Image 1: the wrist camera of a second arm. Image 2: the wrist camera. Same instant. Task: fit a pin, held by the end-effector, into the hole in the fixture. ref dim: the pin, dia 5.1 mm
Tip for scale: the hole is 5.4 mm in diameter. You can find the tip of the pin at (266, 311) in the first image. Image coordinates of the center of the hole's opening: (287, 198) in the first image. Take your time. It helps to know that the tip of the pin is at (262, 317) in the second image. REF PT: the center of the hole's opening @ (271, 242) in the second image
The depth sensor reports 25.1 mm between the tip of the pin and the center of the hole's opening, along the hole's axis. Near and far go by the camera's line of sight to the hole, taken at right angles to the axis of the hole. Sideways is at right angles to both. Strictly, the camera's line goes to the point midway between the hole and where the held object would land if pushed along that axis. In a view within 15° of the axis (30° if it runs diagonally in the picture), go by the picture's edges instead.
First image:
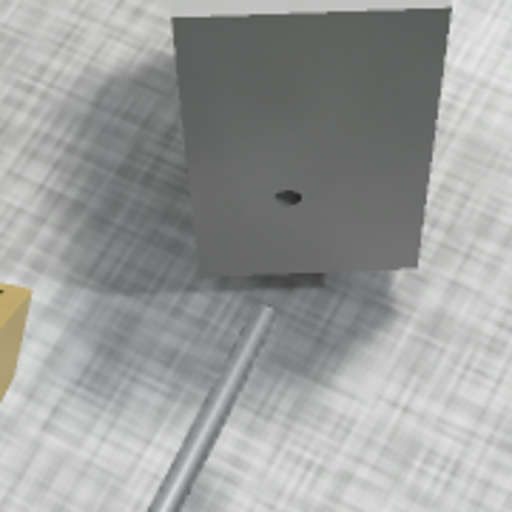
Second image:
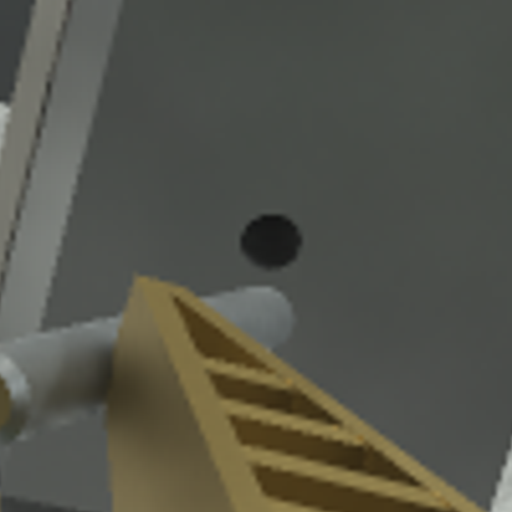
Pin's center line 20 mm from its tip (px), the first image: (225, 392)
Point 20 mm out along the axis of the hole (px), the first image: (291, 290)
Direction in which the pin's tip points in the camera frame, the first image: [0.36, -0.71, 0.61]
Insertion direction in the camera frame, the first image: [-0.04, -0.89, 0.46]
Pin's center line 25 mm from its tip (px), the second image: (188, 339)
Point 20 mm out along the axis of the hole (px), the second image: (306, 326)
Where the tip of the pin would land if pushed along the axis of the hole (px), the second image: (224, 212)
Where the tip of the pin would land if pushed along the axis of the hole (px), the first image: (262, 194)
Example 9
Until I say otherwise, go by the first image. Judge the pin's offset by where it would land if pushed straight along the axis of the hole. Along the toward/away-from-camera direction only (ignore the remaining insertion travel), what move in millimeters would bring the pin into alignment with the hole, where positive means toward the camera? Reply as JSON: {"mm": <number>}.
{"mm": -1.8}
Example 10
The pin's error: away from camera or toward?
Toward the camera.
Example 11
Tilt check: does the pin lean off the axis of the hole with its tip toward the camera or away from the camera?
Away
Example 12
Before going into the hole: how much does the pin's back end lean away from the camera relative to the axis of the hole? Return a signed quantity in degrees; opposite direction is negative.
-14
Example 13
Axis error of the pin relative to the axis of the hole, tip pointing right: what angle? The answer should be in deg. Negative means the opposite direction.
23
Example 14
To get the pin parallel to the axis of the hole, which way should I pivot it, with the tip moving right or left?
Left
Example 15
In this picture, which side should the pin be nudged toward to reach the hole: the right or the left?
It should be nudged toward the right.
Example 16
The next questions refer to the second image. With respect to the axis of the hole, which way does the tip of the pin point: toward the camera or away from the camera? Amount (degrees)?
Away, 24°
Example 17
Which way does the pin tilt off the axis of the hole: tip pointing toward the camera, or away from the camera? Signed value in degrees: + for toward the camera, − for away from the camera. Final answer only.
-24
